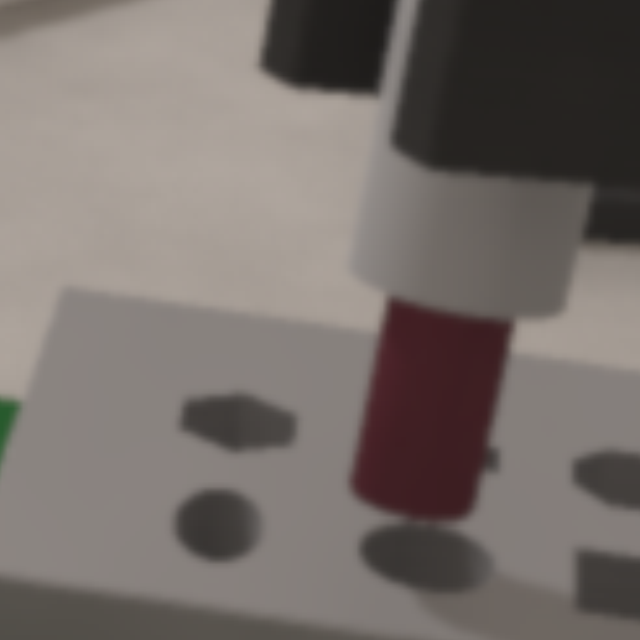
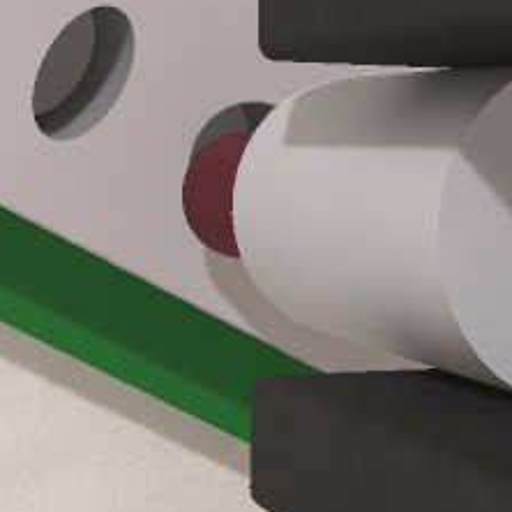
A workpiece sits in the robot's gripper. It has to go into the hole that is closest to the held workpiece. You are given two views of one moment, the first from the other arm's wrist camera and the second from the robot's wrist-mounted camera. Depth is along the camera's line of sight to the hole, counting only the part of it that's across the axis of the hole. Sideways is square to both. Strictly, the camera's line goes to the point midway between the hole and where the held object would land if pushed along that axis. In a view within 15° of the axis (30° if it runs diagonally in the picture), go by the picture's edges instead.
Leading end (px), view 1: [410, 500]
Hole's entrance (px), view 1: [428, 556]
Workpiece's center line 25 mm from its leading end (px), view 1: [468, 227]
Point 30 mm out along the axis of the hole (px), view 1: [483, 252]
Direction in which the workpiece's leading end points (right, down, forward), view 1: [-0.16, 0.93, 0.33]
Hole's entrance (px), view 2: [251, 166]
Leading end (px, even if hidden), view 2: [237, 194]
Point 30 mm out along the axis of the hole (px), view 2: [383, 235]
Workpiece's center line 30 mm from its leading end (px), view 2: [427, 214]
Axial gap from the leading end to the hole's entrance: 6.9 mm
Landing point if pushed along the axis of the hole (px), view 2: [215, 180]
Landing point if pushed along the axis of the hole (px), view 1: [399, 568]
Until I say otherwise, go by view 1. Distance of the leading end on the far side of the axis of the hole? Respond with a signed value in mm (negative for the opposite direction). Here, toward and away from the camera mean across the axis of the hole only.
-3.1
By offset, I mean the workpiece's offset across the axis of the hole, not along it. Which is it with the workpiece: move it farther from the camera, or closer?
Move it farther from the camera, 3.1 mm.
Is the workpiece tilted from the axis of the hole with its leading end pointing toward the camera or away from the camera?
Toward
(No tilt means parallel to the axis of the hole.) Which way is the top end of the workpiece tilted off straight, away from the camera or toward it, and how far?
Away from the camera, 11 degrees
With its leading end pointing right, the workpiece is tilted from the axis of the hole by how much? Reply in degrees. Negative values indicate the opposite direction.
-2
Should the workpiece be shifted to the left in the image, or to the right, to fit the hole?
It should be shifted to the right.
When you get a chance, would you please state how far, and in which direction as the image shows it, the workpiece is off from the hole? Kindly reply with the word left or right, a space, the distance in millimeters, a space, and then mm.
left 2.4 mm
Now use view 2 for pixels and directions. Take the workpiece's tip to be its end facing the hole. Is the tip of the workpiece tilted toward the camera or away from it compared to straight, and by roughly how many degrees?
Toward the camera, 2°
